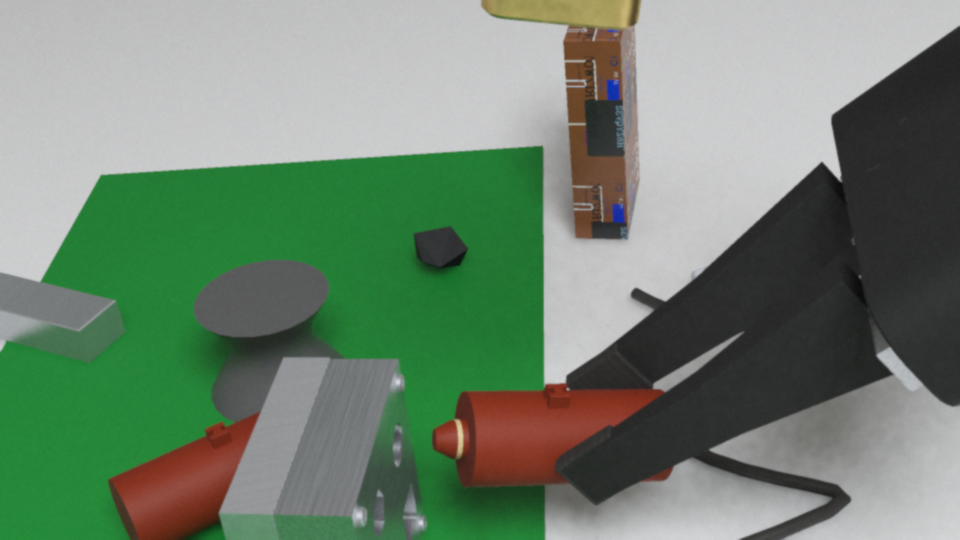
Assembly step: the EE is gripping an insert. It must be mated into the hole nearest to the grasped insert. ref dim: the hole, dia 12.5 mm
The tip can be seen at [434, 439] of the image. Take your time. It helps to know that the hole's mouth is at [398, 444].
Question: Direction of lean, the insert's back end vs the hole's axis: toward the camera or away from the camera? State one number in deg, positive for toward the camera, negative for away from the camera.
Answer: -23
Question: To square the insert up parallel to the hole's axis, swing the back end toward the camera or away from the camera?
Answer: toward
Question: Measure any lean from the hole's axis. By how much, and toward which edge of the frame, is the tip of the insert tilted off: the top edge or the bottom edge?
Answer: 2° toward the bottom edge
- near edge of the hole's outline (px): [393, 444]
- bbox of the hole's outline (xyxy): [393, 424, 402, 464]
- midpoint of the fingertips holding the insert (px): [580, 438]
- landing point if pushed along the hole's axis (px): [396, 439]
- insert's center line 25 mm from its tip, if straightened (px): [513, 440]
